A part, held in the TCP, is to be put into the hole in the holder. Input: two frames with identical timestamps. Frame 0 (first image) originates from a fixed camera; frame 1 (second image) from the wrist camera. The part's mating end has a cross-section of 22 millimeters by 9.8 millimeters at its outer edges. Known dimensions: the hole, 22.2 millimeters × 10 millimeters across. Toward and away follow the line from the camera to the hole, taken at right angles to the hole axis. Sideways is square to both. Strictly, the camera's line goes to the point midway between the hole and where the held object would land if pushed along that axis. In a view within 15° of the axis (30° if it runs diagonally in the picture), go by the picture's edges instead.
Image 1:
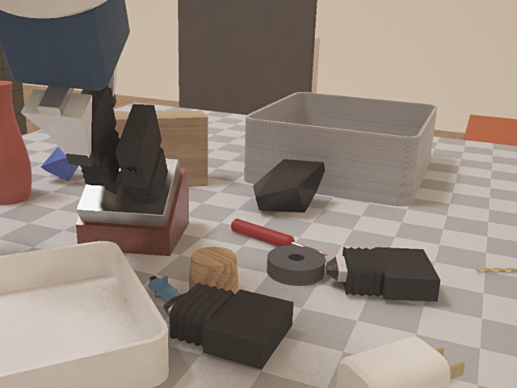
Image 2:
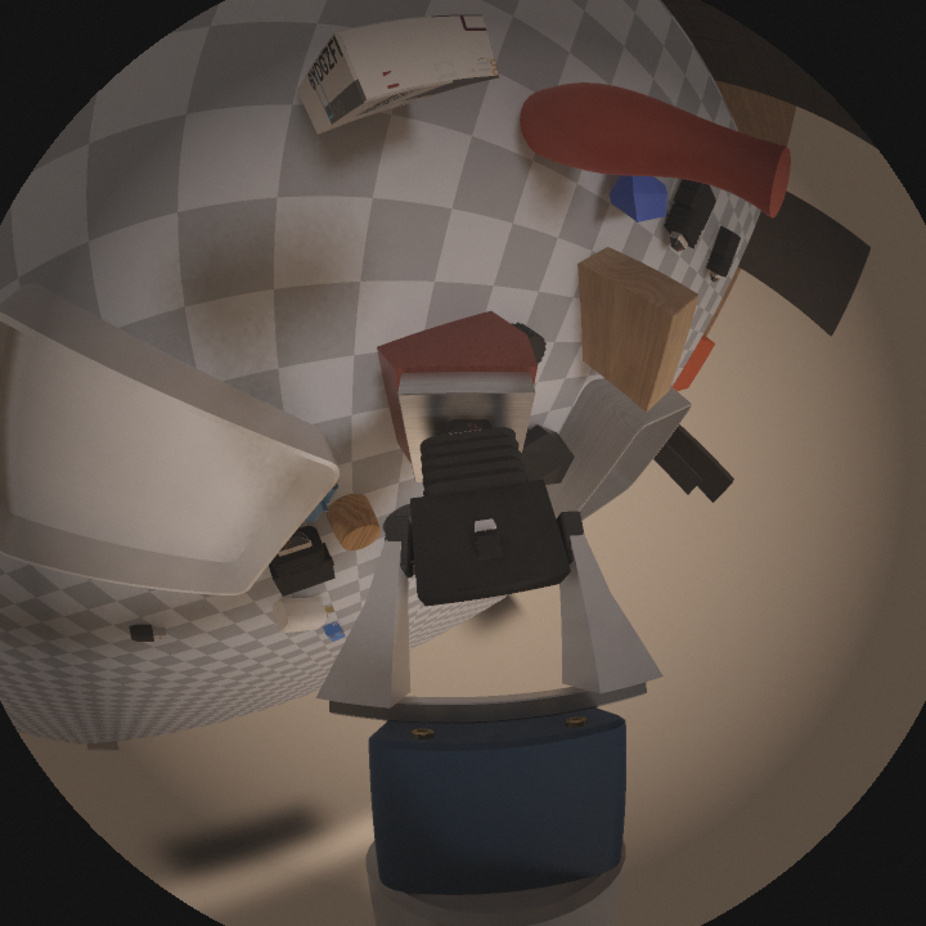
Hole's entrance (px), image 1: (114, 181)
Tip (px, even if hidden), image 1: (107, 180)
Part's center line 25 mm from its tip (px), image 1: (100, 152)
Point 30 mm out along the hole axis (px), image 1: (104, 151)
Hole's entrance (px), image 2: (469, 427)
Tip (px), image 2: (464, 426)
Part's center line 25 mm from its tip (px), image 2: (474, 480)
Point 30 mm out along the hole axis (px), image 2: (472, 491)
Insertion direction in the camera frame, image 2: [-0.02, -0.81, 0.59]
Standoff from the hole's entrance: 3 mm
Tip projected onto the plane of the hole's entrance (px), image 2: (464, 422)
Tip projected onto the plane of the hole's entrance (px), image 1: (108, 183)
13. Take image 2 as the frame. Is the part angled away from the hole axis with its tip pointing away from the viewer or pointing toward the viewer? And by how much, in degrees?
0 degrees
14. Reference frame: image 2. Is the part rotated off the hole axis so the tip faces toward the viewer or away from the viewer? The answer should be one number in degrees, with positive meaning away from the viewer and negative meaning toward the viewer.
0
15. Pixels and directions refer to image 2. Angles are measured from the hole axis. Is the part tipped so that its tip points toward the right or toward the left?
Its tip points toward the left.
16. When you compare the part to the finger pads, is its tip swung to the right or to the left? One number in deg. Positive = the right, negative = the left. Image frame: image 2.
-6
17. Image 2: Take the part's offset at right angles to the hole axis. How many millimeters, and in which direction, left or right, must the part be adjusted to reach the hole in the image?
2 mm, right
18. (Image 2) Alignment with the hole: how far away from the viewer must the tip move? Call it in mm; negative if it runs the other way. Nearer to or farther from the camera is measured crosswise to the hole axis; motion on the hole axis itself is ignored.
3
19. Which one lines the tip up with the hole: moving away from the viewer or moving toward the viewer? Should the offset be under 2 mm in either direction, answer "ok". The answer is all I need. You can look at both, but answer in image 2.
Away
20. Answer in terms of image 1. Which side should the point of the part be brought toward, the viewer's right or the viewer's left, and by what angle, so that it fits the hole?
The viewer's right, 3°
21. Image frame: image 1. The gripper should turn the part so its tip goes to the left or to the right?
So the tip goes to the right.
